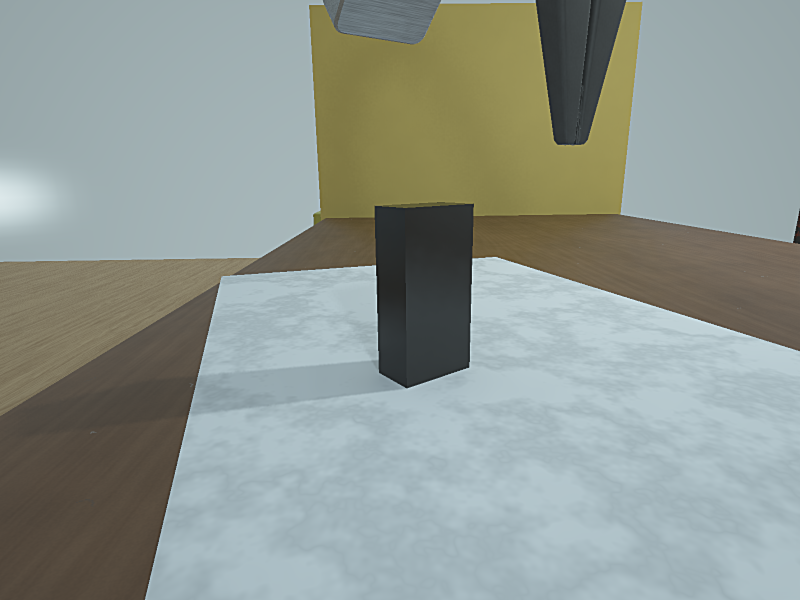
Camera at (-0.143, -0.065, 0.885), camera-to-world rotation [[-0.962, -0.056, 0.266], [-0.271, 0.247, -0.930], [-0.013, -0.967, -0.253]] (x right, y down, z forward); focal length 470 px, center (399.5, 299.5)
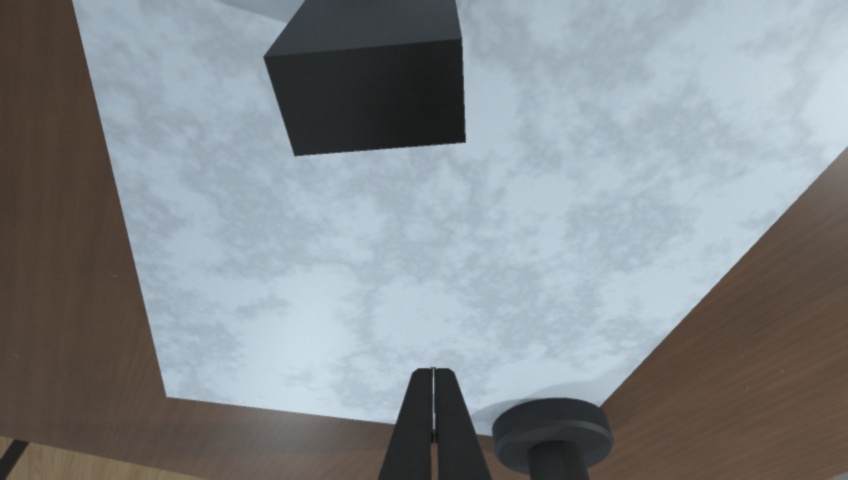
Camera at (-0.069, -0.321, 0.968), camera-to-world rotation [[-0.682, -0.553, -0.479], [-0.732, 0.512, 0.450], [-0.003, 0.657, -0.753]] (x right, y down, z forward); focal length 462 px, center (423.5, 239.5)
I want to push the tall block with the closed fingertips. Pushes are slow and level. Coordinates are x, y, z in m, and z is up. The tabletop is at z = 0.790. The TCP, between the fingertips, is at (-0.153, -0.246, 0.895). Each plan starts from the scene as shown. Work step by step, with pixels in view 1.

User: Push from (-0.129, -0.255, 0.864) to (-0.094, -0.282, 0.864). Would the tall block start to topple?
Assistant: Center of mass: (424, 291)
Path: (497, 232) to (425, 224)
The push is 0.074 m up, and the edge of the base is 0.012 m past the center of mass.
Tipping takes table friction over about 0.2, and most tables have more.
Answer: Yes

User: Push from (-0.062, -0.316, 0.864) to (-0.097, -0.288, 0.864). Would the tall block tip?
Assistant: Center of mass: (424, 291)
Path: (382, 217) to (435, 222)
The push is 0.074 m up, and the edge of the base is 0.013 m past the center of mass.
Tipping takes table friction over about 0.2, and most tables have more.
Answer: Yes.
